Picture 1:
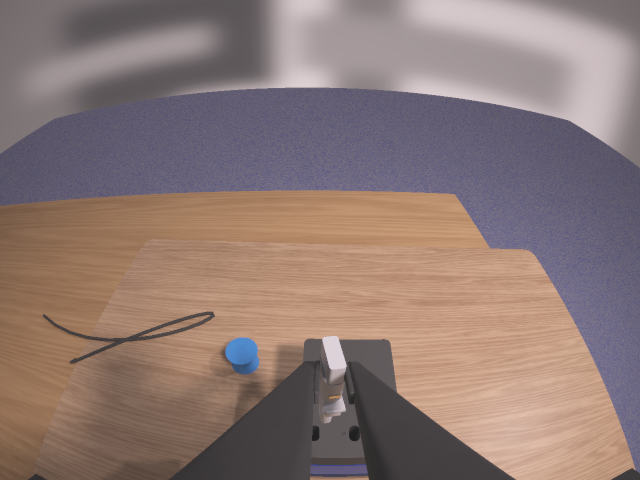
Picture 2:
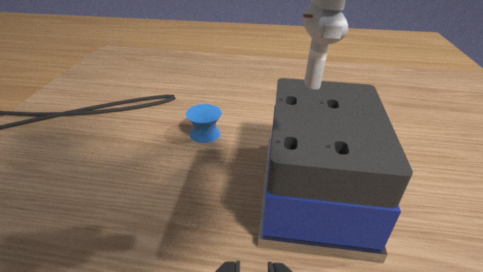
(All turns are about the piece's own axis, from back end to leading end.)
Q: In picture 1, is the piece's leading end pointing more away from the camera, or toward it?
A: away
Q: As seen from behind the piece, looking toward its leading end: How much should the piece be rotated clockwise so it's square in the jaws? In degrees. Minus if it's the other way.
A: 12
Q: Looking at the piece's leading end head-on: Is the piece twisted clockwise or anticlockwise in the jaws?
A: clockwise
